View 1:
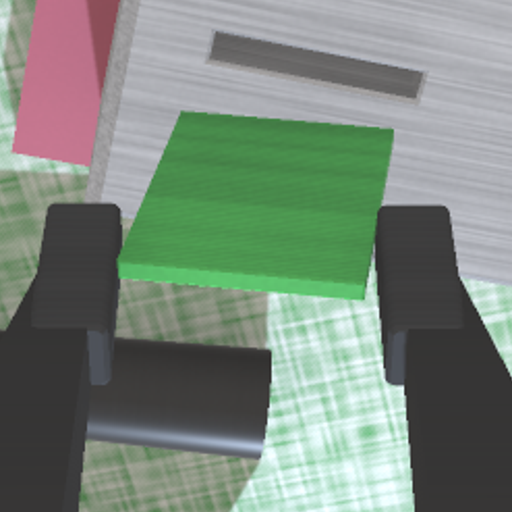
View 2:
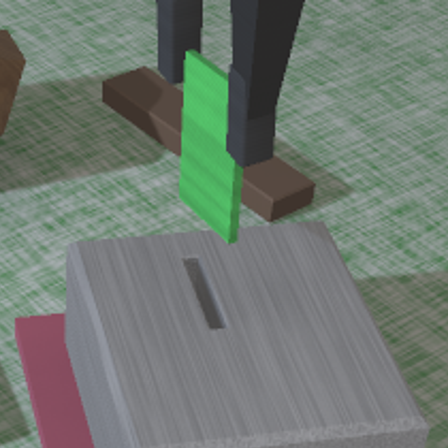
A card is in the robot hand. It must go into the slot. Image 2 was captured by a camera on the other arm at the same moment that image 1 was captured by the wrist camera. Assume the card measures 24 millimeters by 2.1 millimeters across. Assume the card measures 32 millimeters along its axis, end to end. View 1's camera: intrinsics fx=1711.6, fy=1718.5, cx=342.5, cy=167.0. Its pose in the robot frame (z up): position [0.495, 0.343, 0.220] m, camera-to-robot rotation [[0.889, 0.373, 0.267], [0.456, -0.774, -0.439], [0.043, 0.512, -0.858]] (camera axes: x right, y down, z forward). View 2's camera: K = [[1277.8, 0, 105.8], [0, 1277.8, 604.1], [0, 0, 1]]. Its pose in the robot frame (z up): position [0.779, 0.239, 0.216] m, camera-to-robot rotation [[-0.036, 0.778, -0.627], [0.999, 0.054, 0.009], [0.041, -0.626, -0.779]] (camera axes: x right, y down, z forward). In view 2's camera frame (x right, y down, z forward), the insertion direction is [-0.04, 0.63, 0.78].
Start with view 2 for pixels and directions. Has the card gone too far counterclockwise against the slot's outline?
Yes
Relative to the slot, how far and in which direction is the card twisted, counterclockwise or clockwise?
It's twisted 11.7° counterclockwise.
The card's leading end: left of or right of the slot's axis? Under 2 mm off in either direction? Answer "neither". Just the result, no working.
neither
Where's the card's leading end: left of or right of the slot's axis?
Left
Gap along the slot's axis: 0.0159 m
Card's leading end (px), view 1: [287, 127]
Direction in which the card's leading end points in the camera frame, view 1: [0.11, -0.48, 0.87]
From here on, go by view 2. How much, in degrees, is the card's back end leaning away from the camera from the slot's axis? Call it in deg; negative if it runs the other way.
8.6
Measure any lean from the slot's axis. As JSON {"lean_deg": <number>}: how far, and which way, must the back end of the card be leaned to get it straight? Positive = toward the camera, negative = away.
{"lean_deg": 8.6}
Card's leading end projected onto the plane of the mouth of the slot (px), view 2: [200, 280]
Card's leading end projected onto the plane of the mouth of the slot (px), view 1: [285, 61]
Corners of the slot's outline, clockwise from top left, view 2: [183, 257], [198, 255], [227, 326], [210, 328]
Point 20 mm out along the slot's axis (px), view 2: [214, 214]
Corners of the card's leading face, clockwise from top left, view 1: [181, 109], [394, 127], [393, 144], [181, 126]
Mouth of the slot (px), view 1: [317, 67]
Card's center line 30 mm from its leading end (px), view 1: [243, 270]
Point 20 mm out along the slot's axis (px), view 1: [322, 151]
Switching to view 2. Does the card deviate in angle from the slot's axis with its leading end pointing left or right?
Right
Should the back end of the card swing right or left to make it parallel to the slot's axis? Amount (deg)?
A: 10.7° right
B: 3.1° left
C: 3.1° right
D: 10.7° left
C
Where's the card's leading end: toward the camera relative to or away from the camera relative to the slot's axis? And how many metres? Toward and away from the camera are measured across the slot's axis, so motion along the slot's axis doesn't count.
Away, 0.0037 m
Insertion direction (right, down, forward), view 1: [-0.04, -0.51, 0.86]
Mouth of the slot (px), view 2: [204, 291]
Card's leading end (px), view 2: [207, 220]
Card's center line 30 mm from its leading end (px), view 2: [215, 79]
